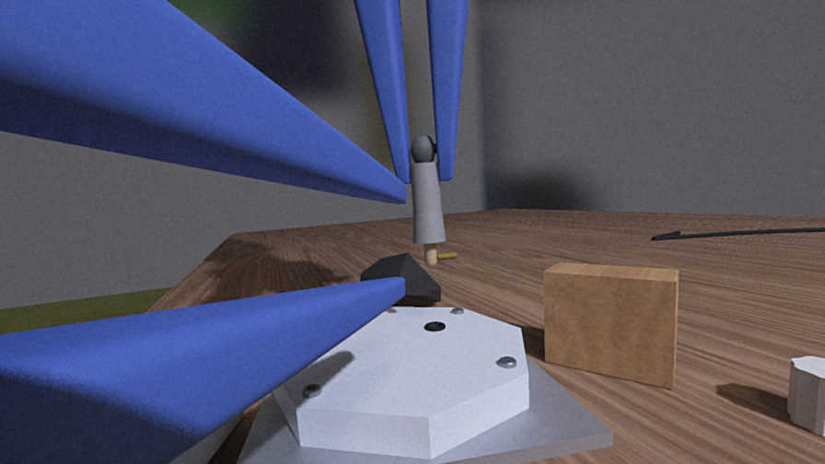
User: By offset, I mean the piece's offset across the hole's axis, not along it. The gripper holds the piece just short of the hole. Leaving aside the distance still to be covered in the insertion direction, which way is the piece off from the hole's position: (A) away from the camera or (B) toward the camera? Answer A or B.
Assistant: B
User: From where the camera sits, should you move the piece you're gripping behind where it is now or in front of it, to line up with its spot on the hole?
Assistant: Behind
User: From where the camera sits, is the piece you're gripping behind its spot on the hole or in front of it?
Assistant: In front
